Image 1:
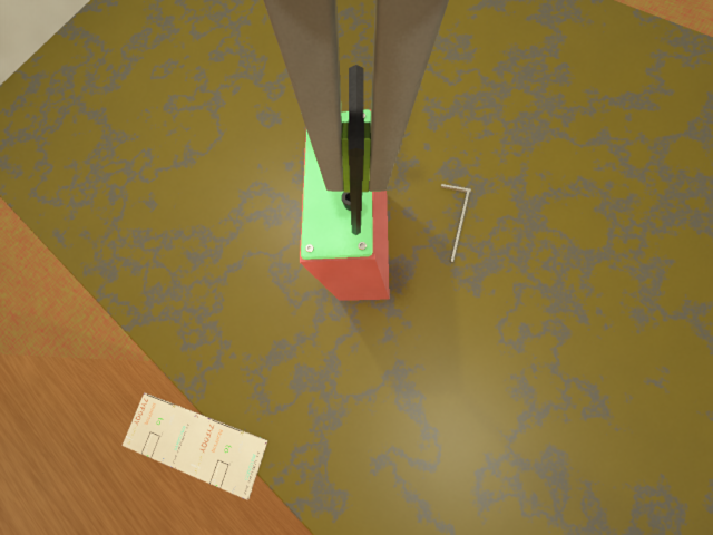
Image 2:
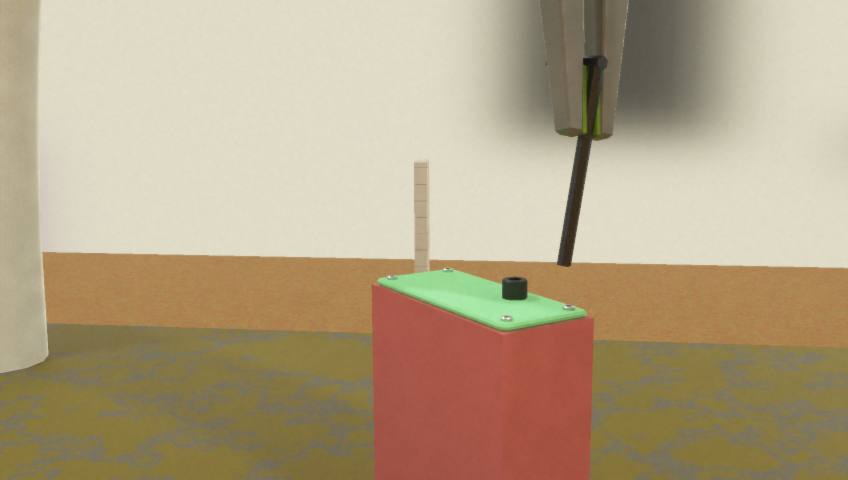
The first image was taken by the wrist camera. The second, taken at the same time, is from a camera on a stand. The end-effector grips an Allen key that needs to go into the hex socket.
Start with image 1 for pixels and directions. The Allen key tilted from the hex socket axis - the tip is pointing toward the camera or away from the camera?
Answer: Away

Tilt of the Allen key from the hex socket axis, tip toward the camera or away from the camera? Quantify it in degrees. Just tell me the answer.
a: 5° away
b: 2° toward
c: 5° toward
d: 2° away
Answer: a

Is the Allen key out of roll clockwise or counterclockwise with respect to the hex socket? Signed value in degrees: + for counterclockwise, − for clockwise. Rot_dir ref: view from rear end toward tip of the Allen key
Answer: 0

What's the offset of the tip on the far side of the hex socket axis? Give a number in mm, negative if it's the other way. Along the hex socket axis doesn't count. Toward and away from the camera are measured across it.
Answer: -23.7

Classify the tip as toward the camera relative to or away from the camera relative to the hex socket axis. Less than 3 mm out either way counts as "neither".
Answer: Toward
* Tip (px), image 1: [356, 230]
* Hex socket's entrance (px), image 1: [350, 196]
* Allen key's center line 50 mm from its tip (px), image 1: [356, 183]
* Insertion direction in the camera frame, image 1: [0.15, 0.28, 0.95]
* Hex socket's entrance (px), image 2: [514, 279]
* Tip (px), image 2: [563, 265]
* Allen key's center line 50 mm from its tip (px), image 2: [586, 132]
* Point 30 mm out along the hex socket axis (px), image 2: [515, 203]
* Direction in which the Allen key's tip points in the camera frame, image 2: [-0.14, 0.98, 0.12]
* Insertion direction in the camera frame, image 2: [0.01, 0.99, 0.17]
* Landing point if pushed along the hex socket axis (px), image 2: [563, 288]
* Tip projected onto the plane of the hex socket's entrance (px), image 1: [358, 236]

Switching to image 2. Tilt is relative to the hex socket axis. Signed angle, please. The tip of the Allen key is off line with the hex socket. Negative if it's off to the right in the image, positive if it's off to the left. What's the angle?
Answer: 8°
